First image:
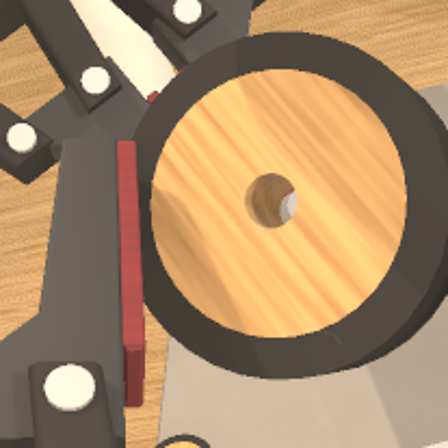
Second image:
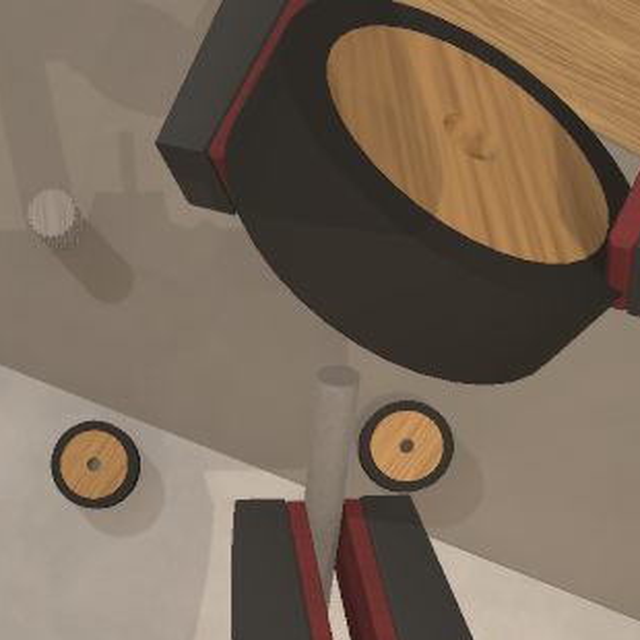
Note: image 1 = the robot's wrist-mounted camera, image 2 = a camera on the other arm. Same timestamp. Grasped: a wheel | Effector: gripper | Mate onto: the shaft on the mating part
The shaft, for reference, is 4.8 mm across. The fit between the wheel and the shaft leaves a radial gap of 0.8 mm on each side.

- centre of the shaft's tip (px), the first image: (304, 205)
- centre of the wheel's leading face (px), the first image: (304, 210)
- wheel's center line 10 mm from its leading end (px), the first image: (276, 202)
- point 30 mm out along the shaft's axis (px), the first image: (357, 179)
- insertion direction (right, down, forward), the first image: [-0.02, 0.17, 0.98]
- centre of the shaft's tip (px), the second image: (338, 375)
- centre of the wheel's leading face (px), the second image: (396, 231)
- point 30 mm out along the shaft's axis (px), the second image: (372, 97)
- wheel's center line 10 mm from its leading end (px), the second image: (458, 154)
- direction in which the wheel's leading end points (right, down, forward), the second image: [-0.37, 0.51, 0.78]
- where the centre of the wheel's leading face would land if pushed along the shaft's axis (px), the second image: (375, 376)
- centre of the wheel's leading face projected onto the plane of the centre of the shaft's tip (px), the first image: (280, 221)
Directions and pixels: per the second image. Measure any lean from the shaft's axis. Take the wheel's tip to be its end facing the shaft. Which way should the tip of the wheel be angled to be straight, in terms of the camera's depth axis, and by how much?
Toward the camera, 13°
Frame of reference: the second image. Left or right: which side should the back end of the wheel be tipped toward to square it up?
Left
